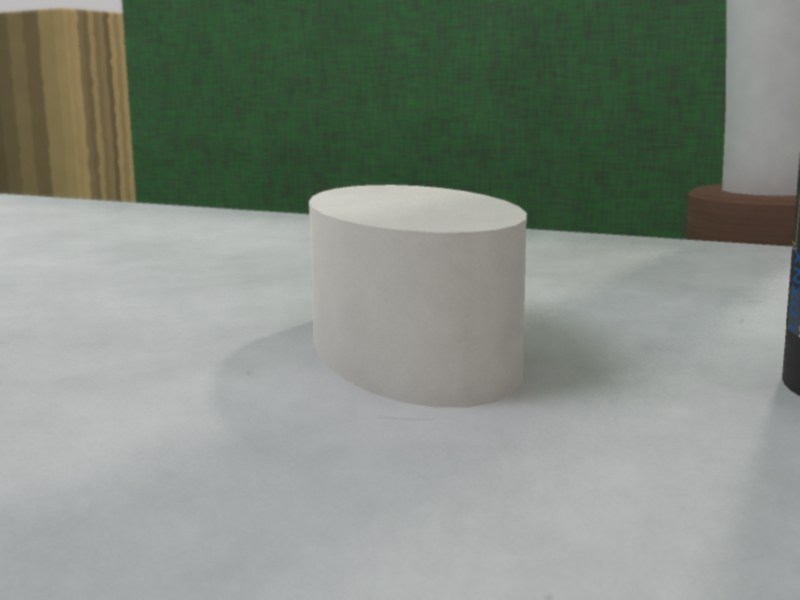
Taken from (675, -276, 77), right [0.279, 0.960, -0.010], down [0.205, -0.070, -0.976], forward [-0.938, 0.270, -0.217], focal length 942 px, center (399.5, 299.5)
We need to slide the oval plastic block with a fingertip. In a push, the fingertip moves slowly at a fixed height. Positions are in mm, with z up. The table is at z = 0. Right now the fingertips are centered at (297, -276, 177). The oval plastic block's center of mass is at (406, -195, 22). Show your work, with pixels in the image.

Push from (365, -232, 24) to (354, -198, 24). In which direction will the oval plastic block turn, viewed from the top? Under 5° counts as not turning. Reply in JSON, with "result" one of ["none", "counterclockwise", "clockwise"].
Center of mass: (411, 276)
Path: (266, 253) to (360, 242)
Looking along the push, its line passes 51 mm left of the center of mass.
Pushing on the left turns it clockwise.
Answer: {"result": "clockwise"}
